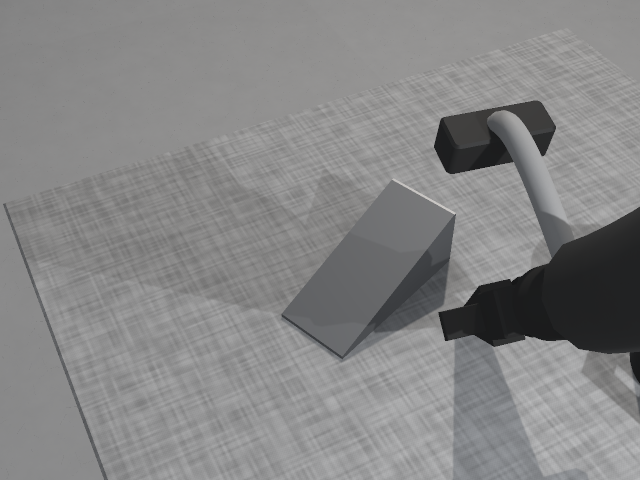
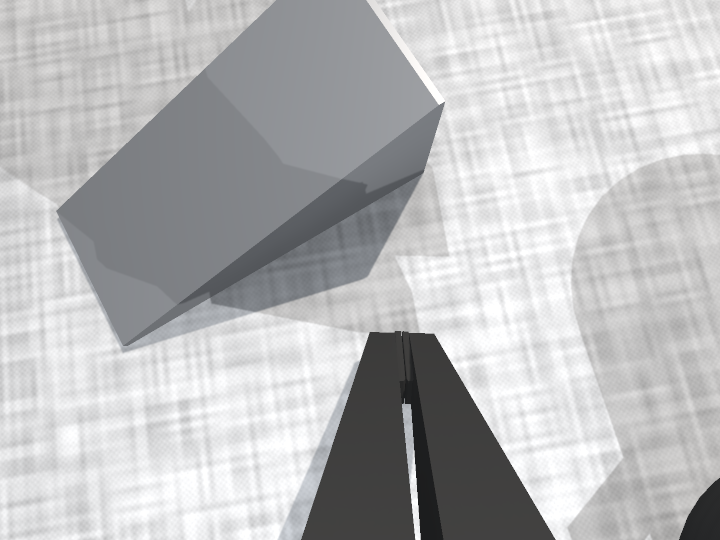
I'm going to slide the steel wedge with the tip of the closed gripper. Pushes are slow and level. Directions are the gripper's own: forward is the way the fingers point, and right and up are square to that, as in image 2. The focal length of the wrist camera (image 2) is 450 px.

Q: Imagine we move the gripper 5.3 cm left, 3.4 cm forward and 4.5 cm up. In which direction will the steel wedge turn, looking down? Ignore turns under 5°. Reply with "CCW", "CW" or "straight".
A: CW

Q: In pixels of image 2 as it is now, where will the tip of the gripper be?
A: [248, 173]

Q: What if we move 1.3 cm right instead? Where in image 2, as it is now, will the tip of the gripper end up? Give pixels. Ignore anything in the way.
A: [442, 343]

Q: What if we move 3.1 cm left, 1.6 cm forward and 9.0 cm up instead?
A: [294, 23]

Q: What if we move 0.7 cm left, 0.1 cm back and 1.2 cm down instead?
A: [378, 373]
